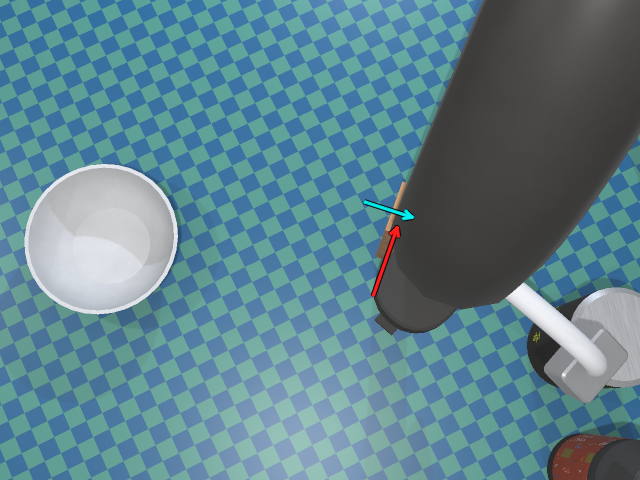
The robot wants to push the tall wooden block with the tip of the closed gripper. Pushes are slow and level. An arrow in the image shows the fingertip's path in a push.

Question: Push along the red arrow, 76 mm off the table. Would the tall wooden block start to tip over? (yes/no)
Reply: yes
